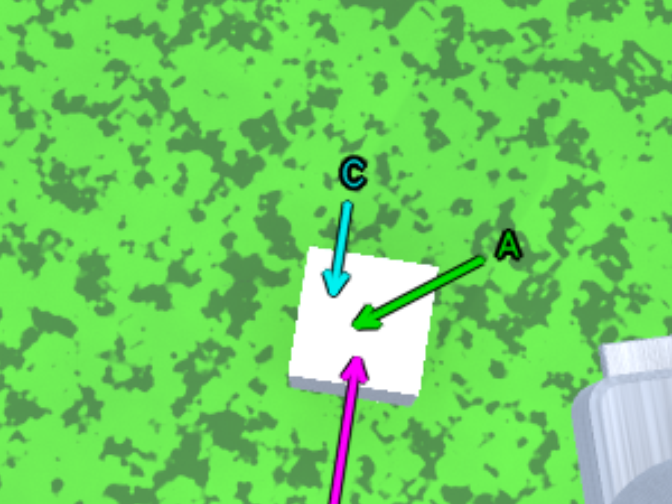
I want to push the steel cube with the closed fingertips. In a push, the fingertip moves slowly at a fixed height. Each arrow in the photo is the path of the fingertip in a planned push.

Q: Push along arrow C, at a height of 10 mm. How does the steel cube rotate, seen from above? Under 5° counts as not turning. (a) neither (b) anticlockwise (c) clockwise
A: b
